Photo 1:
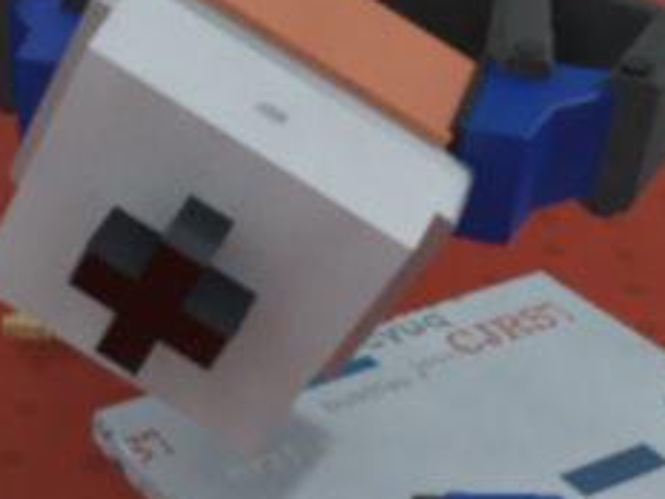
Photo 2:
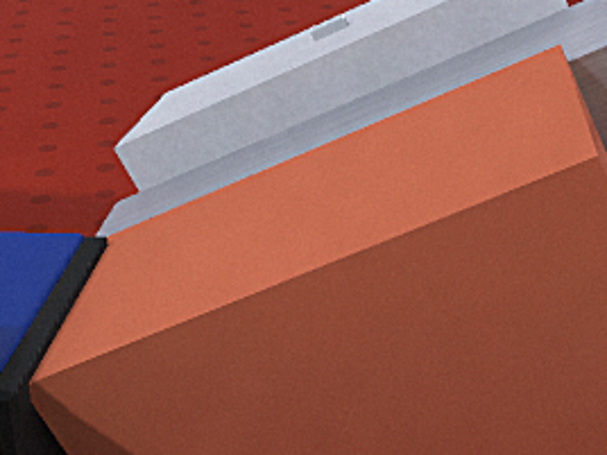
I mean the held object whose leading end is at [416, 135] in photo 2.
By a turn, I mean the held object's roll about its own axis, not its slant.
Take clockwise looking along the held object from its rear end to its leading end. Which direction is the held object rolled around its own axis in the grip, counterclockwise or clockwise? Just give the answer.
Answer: Counterclockwise
